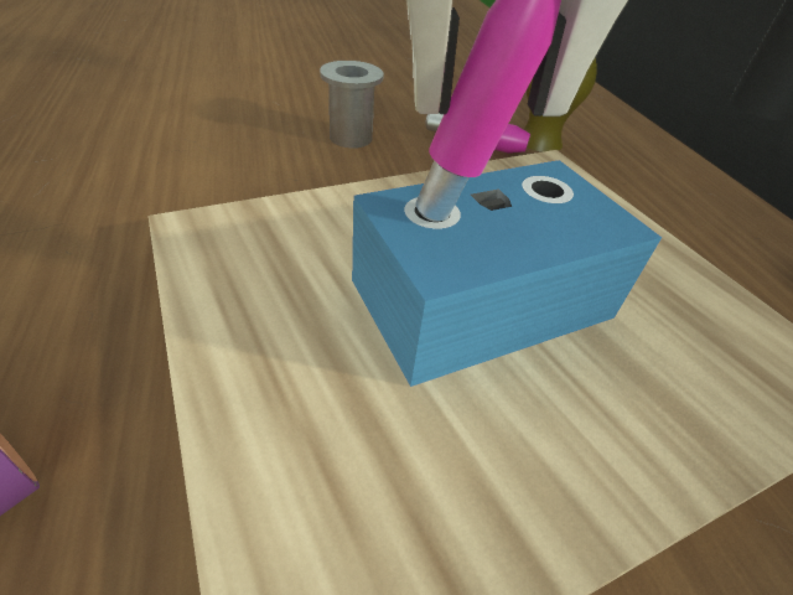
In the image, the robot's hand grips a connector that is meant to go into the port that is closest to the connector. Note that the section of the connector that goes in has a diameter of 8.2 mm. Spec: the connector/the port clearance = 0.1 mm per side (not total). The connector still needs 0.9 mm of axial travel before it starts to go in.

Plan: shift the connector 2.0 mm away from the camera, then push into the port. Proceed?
No. Tilt the connector's upper end 15 deg left, pivoting on its tip. Then make that move, and push it straight in.
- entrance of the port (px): (432, 211)
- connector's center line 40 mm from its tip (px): (519, 26)
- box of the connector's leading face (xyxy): [418, 205, 442, 221]
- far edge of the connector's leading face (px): (431, 206)
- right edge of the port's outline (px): (450, 214)
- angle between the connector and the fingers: 18 deg
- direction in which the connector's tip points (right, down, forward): [-0.33, 0.67, 0.67]
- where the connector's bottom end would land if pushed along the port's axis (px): (430, 216)
